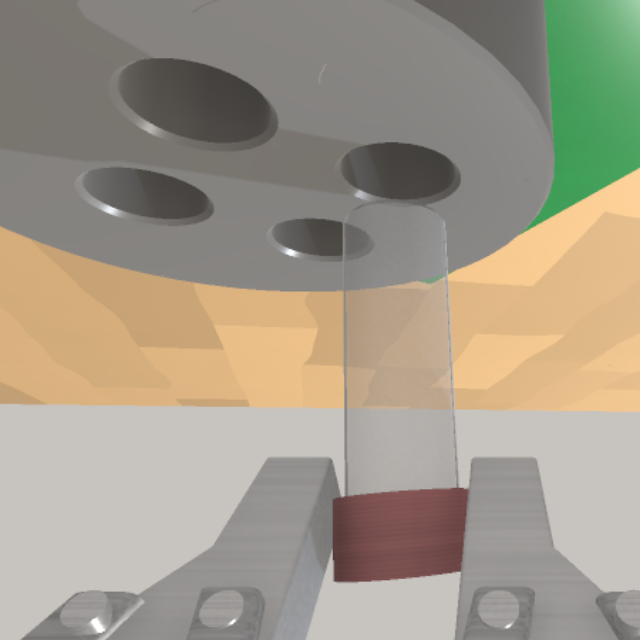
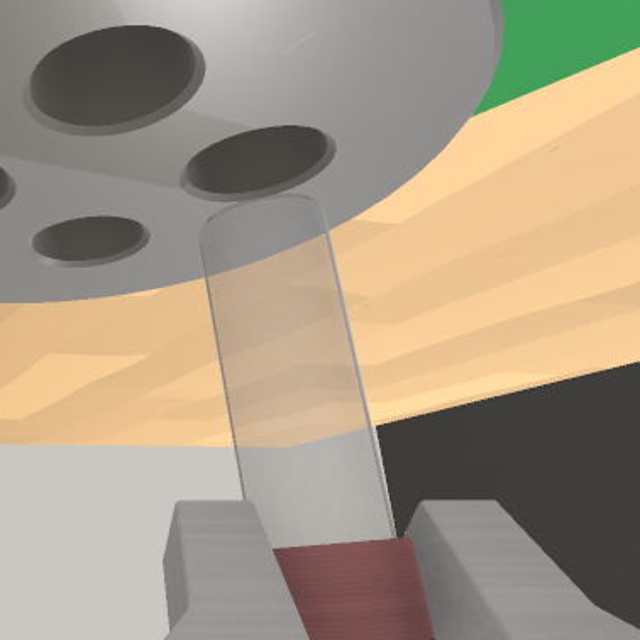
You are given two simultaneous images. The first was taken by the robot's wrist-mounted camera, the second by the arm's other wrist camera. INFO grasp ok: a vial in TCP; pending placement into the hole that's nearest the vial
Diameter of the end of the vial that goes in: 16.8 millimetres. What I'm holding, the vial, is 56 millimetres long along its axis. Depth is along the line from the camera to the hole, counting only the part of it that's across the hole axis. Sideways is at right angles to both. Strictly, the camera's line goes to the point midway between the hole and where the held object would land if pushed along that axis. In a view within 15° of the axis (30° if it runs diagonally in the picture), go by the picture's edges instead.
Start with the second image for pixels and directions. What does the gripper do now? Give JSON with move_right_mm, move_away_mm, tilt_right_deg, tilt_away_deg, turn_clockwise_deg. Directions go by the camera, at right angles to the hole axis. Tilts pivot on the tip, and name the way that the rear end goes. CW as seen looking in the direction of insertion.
{"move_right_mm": 0.7, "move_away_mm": 0.0, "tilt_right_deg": -2, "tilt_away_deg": -1, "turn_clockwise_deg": 0}
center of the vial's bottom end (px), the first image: [394, 220]
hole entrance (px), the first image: [398, 177]
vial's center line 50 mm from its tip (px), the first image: [404, 530]
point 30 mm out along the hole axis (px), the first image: [397, 347]
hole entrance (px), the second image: [255, 167]
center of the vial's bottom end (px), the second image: [258, 218]
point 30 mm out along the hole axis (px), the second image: [288, 369]
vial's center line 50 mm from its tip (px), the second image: [330, 587]
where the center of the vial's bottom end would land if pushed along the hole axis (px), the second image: [249, 168]
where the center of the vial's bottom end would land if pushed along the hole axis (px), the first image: [394, 178]

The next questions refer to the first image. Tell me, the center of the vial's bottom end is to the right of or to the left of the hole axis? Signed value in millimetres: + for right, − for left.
-0.6

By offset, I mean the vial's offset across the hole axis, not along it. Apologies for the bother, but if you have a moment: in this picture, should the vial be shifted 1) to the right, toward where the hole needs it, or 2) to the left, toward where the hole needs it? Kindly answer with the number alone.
1
